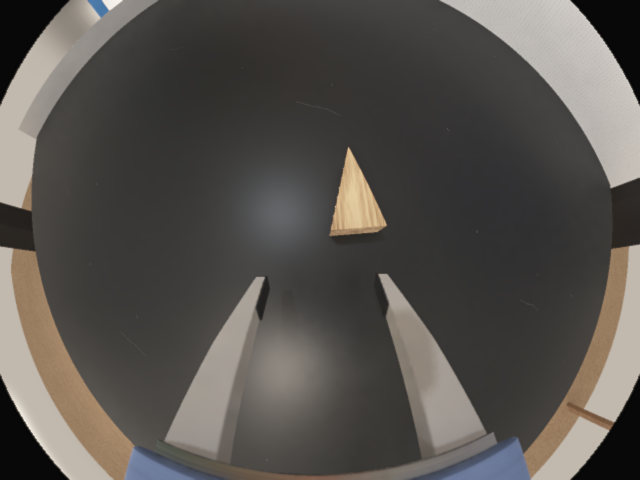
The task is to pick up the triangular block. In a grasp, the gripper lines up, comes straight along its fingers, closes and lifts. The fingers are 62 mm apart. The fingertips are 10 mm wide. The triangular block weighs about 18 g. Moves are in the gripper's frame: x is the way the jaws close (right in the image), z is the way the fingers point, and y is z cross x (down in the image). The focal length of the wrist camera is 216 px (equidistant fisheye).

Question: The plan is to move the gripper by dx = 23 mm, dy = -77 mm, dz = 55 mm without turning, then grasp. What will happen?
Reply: The fingers miss it, and close on air.

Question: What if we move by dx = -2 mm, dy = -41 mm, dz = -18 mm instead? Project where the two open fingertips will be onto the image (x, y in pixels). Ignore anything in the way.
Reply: (242, 232) and (390, 229)

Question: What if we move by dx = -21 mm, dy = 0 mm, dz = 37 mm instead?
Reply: (251, 250) and (335, 248)

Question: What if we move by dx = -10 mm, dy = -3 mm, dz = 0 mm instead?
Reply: (252, 278) and (358, 276)

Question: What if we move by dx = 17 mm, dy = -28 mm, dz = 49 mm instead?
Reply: (300, 206) and (386, 205)

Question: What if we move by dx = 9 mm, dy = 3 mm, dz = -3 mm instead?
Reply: (283, 289) and (389, 285)
